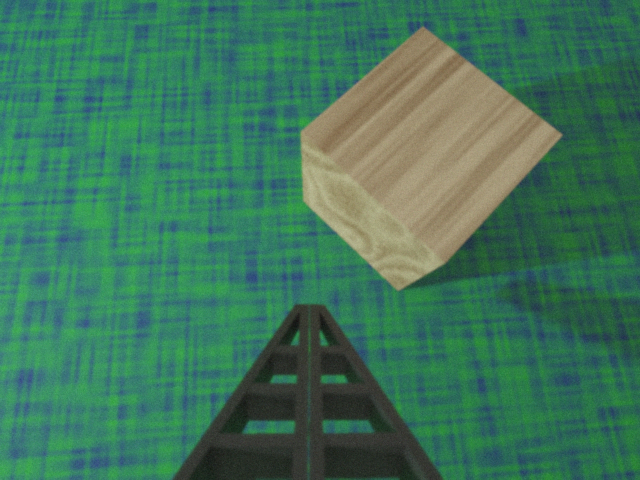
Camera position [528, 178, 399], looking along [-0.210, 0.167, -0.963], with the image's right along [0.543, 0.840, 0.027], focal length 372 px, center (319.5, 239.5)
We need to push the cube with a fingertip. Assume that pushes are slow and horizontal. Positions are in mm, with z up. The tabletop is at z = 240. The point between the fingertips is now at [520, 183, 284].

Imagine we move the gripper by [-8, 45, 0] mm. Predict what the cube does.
It slides, and turns counterclockwise by about 10° (seen from above).
